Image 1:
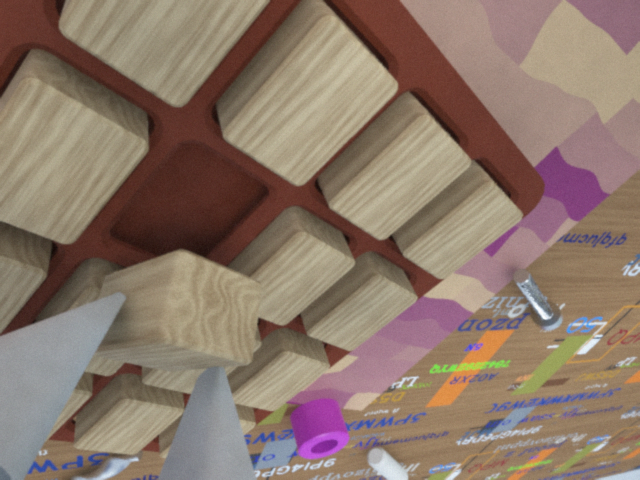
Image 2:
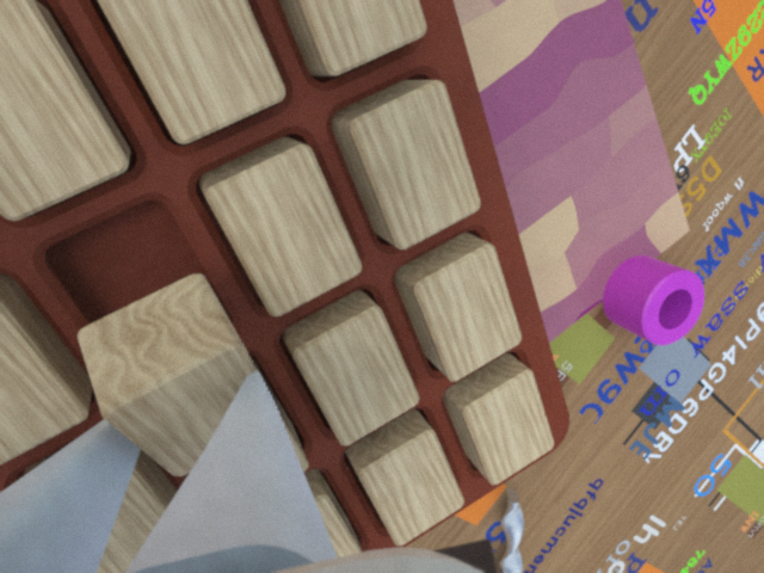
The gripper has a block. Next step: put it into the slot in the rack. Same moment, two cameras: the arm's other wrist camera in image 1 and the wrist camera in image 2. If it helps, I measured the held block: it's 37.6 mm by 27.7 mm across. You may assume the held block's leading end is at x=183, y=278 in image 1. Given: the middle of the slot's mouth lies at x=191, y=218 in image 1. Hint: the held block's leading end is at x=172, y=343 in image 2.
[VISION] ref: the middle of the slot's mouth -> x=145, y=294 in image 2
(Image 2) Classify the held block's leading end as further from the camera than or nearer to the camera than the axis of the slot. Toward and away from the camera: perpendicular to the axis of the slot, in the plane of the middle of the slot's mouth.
further
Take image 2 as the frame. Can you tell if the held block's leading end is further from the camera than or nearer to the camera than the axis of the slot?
further
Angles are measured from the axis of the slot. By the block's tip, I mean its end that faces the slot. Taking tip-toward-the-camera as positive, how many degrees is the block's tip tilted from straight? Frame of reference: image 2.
25.4 degrees
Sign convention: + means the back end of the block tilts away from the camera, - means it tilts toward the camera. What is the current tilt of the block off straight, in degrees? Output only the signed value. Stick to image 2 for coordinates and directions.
+25.4
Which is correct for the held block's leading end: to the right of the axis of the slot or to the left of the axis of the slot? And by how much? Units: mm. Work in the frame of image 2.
right, 5.5 mm
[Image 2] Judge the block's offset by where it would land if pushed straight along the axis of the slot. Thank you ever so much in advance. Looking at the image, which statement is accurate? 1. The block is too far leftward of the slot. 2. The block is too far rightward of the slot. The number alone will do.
2
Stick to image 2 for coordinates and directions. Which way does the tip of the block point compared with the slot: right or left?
Left
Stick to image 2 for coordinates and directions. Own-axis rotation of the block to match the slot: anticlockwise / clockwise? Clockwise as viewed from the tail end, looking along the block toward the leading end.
anticlockwise
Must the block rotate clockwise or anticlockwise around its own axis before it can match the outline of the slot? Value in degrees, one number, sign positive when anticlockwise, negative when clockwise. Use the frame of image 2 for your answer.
2.2
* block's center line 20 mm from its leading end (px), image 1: x=168, y=351
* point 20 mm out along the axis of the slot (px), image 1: x=197, y=266
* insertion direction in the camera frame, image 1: [-0.27, -0.67, 0.69]
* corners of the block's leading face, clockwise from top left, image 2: x=78, y=329, x=196, y=271, x=244, y=354, x=151, y=404
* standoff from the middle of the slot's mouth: 16.2 mm
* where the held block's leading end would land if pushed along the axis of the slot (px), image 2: x=169, y=317
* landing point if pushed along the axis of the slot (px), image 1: x=179, y=239
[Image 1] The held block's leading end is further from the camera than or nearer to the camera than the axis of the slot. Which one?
further
